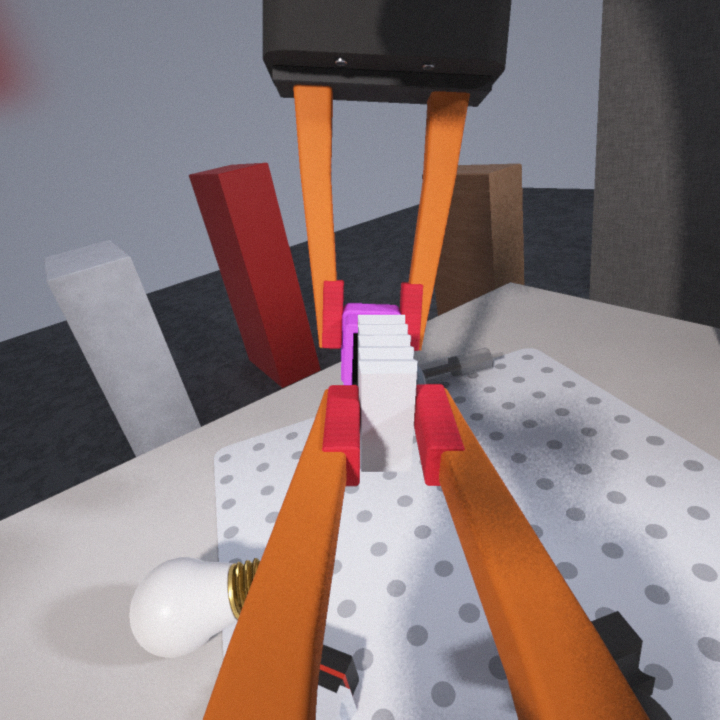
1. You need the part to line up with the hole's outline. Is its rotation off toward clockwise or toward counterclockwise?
It's off toward counterclockwise.
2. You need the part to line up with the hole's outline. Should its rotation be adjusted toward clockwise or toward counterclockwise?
It should be adjusted toward clockwise.
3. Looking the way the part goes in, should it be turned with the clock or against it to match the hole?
With it
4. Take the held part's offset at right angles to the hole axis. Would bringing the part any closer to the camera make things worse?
Yes
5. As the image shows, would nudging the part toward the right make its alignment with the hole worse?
Yes
